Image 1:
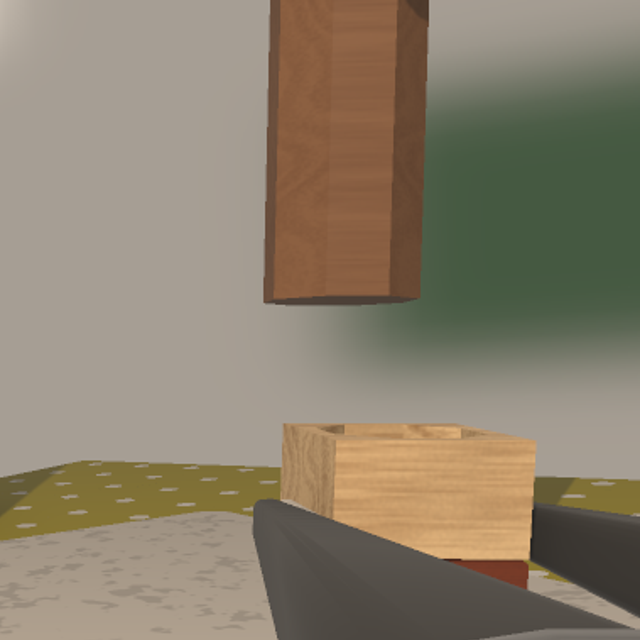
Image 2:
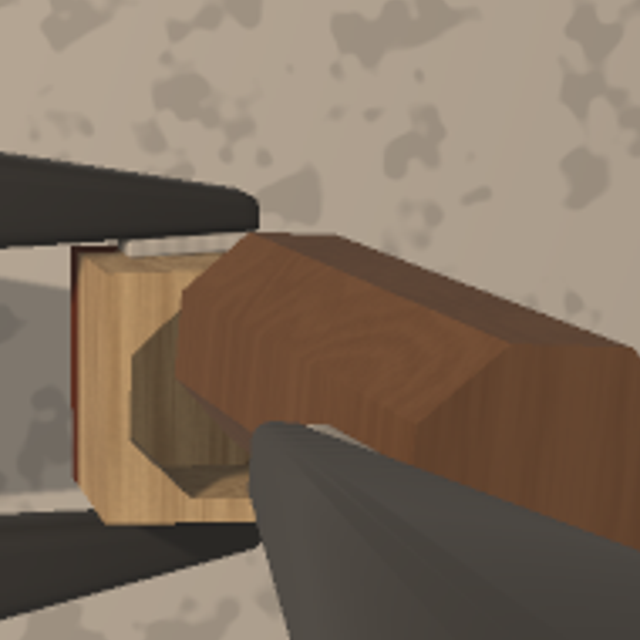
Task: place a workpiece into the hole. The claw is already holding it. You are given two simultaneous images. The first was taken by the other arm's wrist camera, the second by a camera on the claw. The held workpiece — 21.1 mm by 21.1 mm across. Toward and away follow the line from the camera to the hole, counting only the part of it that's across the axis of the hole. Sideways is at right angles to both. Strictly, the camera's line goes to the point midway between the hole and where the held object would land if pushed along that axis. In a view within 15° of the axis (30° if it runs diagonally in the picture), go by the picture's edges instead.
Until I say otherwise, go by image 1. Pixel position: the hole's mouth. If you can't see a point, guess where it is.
(399, 431)

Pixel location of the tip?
(339, 301)

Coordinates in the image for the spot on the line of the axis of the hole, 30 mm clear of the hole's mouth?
(408, 233)

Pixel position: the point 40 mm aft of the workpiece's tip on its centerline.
(346, 33)

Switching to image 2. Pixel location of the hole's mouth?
(236, 397)

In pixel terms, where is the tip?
(283, 337)

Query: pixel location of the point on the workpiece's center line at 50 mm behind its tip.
(482, 447)

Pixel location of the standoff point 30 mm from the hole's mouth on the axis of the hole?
(309, 457)

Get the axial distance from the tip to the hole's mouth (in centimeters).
1.99 cm

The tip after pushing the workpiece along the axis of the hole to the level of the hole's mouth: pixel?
(236, 306)

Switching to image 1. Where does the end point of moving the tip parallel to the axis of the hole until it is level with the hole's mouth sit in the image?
(334, 430)

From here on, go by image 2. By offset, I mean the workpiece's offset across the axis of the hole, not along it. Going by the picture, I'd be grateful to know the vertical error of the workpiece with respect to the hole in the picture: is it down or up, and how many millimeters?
Up, 10.0 mm

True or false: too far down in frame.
False

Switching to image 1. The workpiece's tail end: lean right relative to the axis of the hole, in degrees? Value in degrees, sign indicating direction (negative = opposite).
-1

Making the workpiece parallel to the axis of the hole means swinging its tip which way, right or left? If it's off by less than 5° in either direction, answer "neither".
neither
